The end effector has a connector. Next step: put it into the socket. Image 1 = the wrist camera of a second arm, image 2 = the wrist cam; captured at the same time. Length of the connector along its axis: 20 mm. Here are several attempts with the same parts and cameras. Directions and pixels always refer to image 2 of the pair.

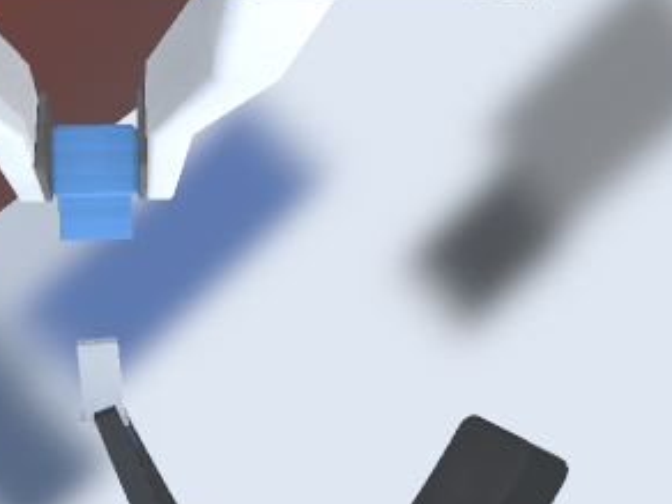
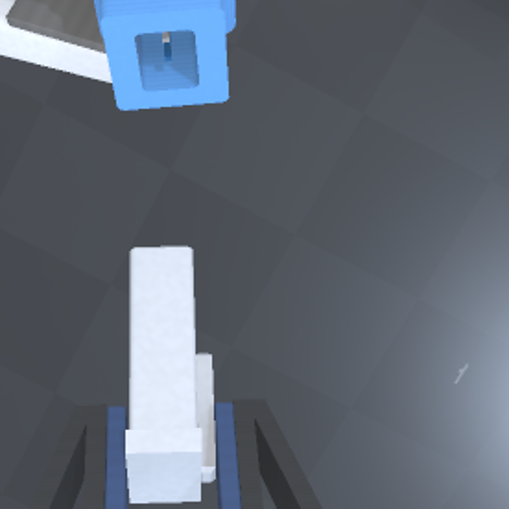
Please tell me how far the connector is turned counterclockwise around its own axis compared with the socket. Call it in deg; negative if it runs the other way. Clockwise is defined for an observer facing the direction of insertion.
-4

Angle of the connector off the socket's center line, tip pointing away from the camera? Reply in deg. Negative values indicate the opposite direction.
4

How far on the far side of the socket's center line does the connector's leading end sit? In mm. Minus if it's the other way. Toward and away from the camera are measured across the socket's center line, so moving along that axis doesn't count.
0.7

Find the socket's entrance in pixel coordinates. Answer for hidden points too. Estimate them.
(167, 61)

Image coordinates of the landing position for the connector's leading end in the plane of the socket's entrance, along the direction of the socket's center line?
(150, 67)

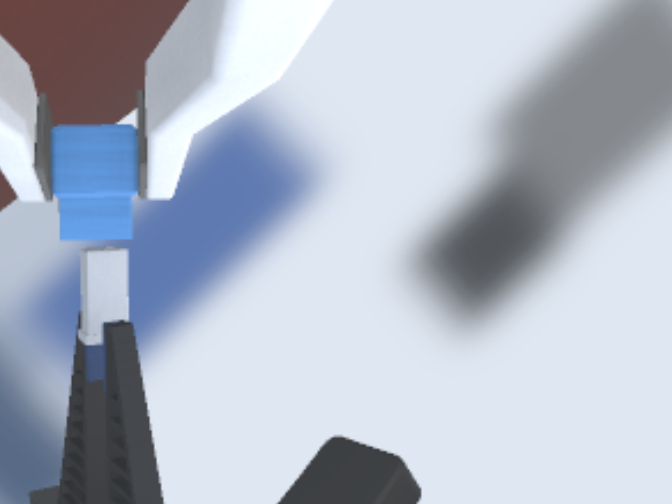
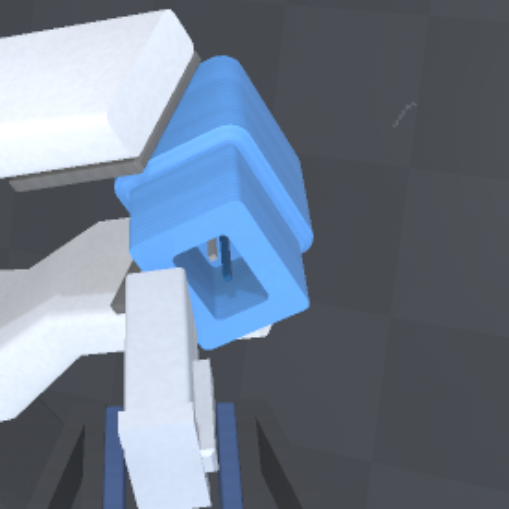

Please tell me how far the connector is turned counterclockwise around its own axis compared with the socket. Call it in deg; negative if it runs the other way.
-21

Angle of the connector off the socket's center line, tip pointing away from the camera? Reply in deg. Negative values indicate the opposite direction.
0

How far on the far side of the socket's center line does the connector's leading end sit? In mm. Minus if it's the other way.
1.2

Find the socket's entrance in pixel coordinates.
(221, 278)

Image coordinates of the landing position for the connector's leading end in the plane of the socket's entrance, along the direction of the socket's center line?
(161, 291)

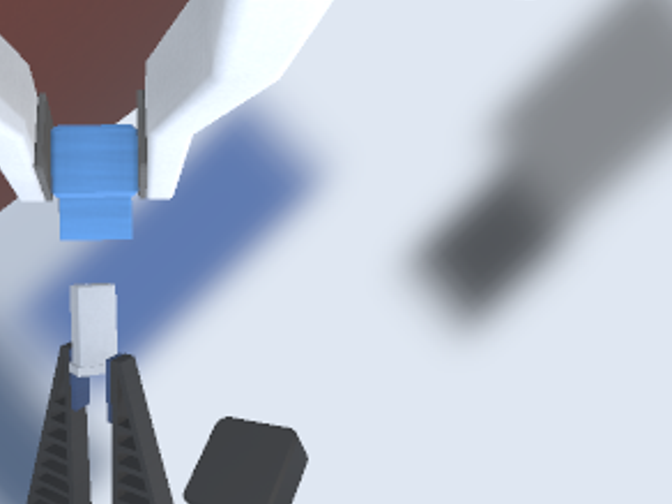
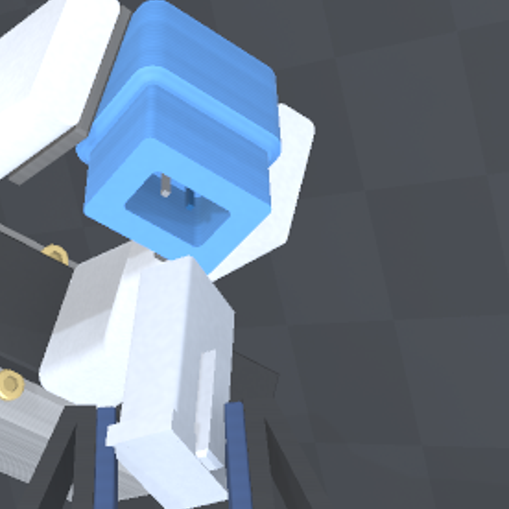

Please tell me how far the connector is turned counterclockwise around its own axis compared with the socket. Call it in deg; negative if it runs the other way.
-26

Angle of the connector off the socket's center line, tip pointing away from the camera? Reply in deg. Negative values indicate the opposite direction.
-4

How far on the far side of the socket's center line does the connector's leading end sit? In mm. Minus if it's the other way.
0.7

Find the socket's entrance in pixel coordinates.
(177, 210)

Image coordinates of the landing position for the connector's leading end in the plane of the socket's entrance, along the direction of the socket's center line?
(189, 215)

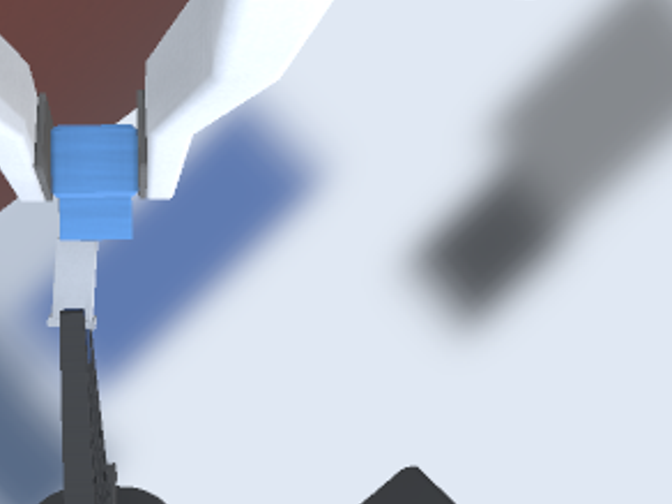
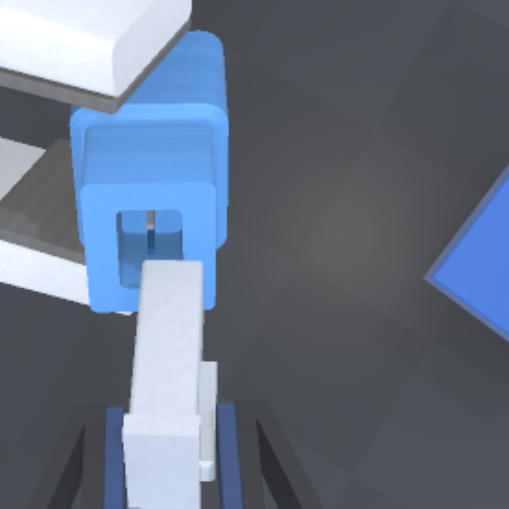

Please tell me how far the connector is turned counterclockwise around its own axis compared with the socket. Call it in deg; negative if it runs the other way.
0

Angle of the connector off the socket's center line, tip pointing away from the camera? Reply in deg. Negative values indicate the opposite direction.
-5

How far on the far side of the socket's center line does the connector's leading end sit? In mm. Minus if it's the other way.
4.5

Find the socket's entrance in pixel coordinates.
(150, 250)

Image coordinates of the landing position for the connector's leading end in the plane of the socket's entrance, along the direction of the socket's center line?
(173, 287)
